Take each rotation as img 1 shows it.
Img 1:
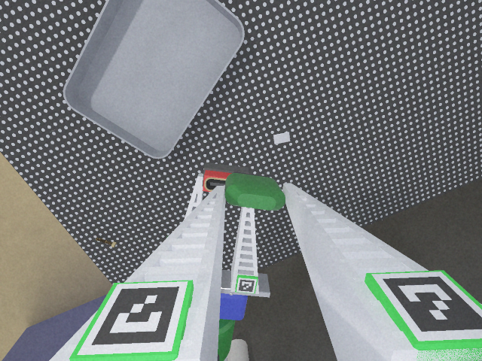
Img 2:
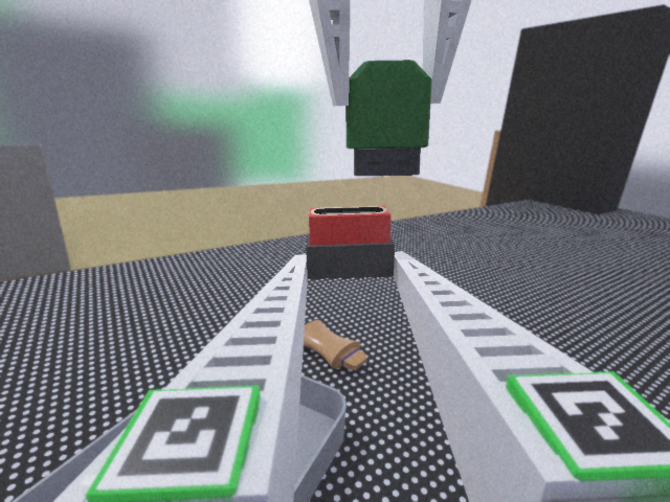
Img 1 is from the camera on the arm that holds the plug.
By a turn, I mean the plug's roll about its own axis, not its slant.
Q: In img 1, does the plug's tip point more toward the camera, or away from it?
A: Away
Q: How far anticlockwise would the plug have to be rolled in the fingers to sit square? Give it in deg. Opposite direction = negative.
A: 11
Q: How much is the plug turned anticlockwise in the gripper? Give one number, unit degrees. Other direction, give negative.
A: -11
